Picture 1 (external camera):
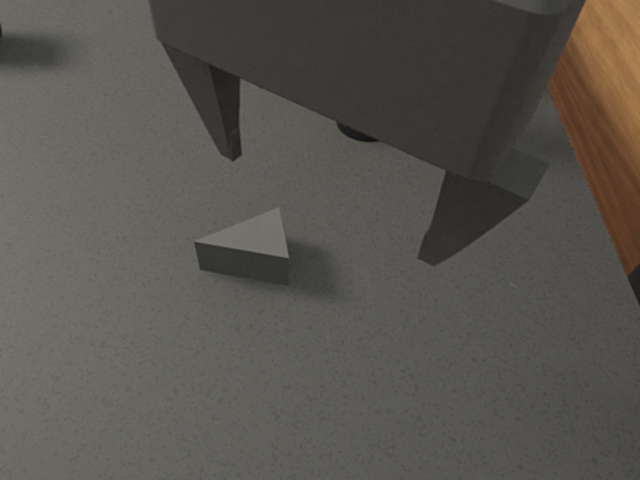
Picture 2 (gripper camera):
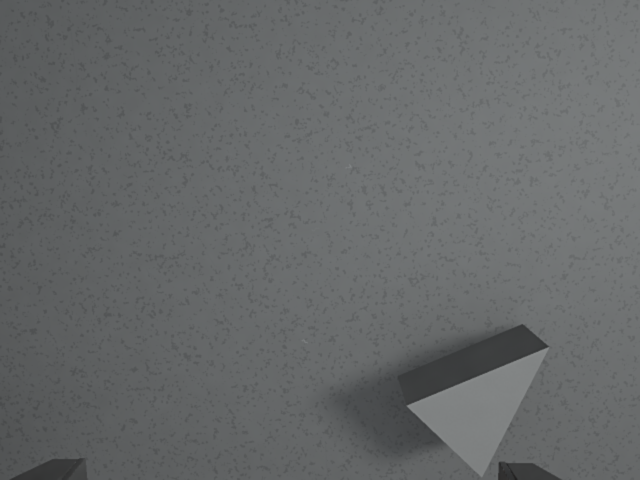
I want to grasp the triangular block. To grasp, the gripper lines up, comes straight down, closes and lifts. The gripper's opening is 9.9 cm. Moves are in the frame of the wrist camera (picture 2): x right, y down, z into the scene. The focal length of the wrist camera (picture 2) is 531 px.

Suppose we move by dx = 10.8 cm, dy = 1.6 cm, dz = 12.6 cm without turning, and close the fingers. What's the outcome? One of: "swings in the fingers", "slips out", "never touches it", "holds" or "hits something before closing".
hits something before closing

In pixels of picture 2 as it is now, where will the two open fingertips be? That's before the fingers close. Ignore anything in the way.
[427, 389] and [635, 390]

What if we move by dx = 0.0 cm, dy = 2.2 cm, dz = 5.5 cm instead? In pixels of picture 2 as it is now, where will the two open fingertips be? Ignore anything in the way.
[157, 464] and [443, 467]

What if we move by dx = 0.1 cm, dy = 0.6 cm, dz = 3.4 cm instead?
[137, 441] and [461, 443]
